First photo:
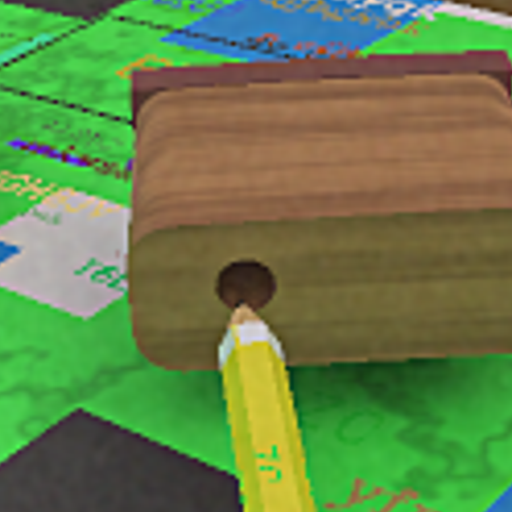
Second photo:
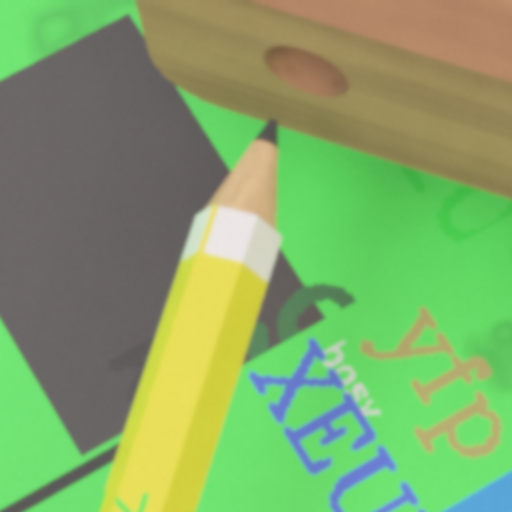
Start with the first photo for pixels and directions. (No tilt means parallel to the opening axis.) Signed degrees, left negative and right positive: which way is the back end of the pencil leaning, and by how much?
+4.0°

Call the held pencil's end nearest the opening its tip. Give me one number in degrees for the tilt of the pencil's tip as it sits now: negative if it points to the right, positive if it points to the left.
+4.0°

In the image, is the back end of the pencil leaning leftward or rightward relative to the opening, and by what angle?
Rightward, 4.0°

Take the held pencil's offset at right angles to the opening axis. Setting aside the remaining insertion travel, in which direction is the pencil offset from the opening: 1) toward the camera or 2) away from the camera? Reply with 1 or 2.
1

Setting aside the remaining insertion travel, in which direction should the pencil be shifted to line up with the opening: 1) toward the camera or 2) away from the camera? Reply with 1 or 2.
2

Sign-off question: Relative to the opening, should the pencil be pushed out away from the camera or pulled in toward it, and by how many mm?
Out away from the camera, 1.2 mm

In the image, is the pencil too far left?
Yes
